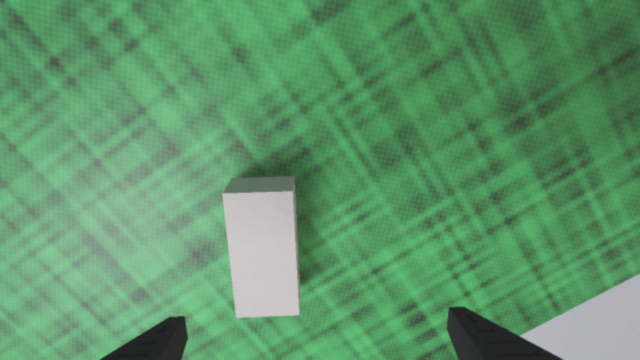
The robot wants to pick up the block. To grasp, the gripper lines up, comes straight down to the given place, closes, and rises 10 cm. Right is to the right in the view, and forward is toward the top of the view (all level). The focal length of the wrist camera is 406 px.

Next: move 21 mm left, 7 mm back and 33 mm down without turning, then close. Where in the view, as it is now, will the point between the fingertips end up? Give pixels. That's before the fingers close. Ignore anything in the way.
(256, 279)

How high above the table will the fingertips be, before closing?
25 mm

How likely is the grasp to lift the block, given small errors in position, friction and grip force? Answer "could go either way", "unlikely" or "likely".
unlikely

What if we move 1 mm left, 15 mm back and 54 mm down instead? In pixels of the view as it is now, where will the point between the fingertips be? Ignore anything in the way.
(312, 267)

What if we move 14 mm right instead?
(367, 321)

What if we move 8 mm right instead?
(345, 322)

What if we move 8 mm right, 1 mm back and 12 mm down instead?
(342, 299)

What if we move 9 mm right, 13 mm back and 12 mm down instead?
(347, 331)
